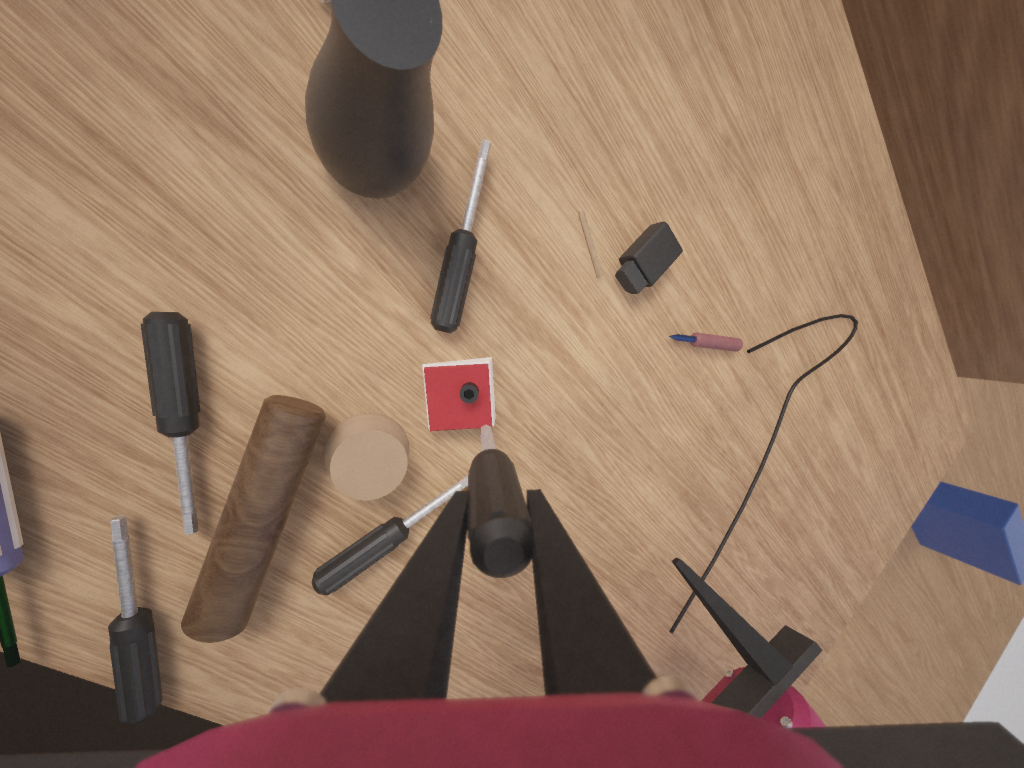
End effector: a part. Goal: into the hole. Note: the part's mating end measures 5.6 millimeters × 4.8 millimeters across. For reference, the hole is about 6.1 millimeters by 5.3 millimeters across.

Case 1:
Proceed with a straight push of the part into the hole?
Not yet. Tilt the part's back end 3 degrees left and 3 degrees down in the image, pivoting on its tip. Twist it 2 degrees counterclockwise, as seen from its back end. Move the part 9.5 mm left and 11.3 mm up in the image. Then guide it straight in.
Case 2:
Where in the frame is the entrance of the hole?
(468, 394)
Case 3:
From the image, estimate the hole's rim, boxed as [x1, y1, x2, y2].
[463, 389, 474, 399]
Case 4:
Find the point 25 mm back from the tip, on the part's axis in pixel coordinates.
(488, 445)
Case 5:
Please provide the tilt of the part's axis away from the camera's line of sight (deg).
16
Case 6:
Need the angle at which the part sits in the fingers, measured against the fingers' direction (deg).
6
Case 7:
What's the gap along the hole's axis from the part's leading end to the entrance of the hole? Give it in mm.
Hard to tell from nearly end-on: roughly 12 to 35 mm. A side view would help.
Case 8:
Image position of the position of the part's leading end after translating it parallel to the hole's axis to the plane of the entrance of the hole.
(486, 414)
